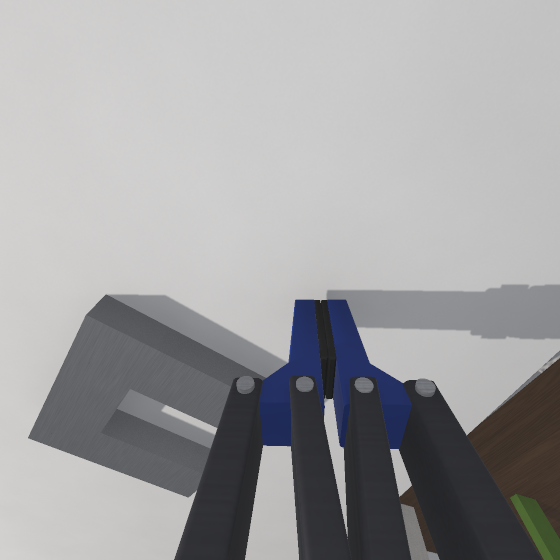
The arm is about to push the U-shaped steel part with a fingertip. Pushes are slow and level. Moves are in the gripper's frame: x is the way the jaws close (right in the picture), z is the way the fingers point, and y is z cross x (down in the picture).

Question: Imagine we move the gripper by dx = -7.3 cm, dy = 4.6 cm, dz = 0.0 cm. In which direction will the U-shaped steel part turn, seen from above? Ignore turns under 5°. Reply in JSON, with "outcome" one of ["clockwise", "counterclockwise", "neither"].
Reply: {"outcome": "neither"}

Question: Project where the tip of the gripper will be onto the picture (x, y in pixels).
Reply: (163, 395)

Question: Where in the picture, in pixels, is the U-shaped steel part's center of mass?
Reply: (144, 409)

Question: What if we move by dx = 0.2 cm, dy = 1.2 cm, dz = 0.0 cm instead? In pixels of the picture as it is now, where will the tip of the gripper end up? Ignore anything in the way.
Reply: (323, 342)
